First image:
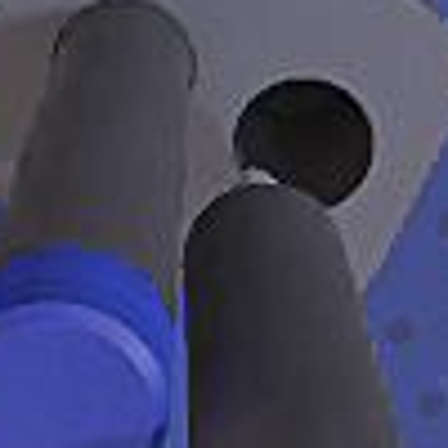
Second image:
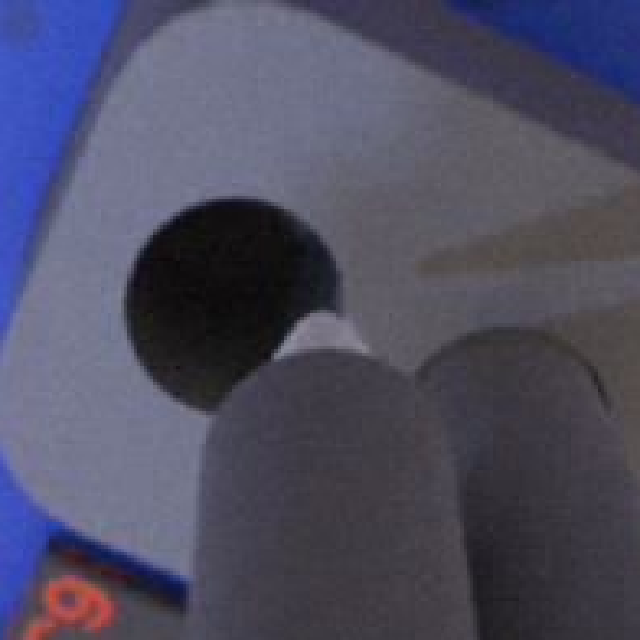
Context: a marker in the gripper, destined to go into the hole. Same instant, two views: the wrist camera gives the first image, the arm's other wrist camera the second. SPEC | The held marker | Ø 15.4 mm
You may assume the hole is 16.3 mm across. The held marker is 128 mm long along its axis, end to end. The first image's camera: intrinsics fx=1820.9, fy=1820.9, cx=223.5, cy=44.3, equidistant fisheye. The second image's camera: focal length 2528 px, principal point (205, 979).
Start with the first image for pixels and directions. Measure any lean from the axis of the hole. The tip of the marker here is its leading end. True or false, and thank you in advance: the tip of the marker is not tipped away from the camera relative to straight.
False
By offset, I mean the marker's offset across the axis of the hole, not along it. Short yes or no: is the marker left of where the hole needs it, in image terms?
Yes
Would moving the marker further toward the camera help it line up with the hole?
Yes
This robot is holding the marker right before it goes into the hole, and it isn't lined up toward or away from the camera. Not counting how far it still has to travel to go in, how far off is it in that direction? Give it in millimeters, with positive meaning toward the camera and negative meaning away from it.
-1 mm
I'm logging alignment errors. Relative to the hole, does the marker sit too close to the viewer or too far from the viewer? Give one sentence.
It sits too far from the viewer.
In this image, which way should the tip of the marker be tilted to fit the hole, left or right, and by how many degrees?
Right, 2 degrees
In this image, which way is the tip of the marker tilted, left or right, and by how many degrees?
Left, 2 degrees
